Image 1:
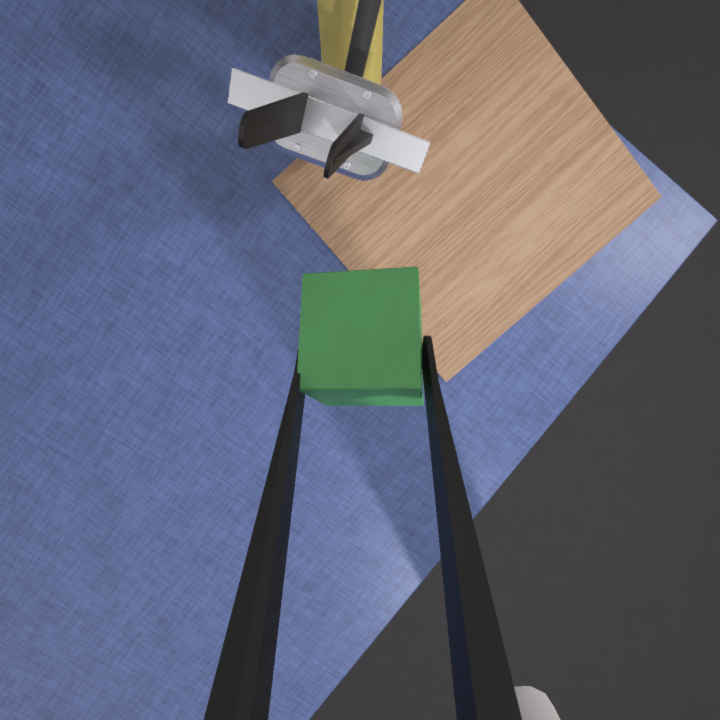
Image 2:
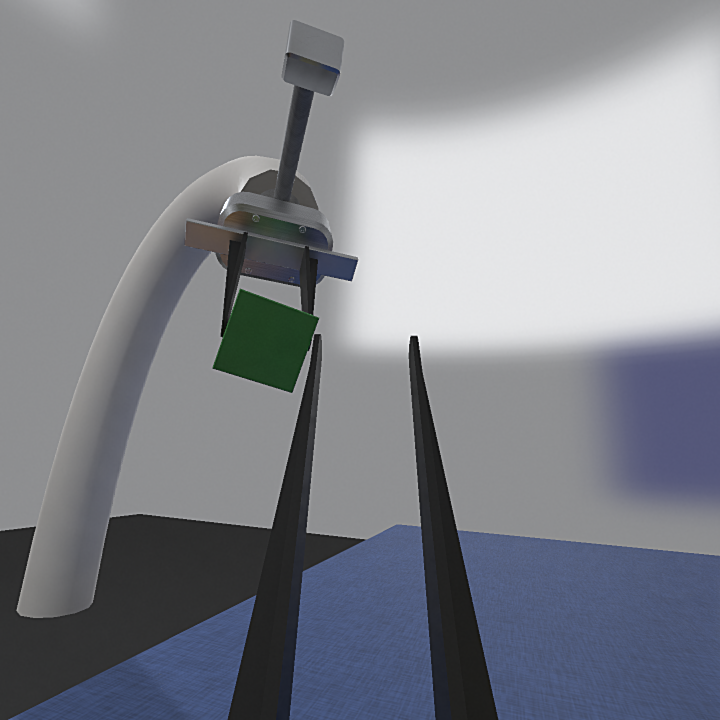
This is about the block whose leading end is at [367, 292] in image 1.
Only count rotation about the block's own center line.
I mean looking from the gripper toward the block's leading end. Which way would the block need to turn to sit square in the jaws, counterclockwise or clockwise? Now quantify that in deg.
clockwise, 10 degrees
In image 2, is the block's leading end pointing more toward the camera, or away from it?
toward
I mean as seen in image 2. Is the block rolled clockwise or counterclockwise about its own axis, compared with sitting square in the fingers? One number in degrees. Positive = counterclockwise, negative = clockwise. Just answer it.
-10
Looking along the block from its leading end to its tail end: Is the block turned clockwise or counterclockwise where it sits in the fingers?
clockwise
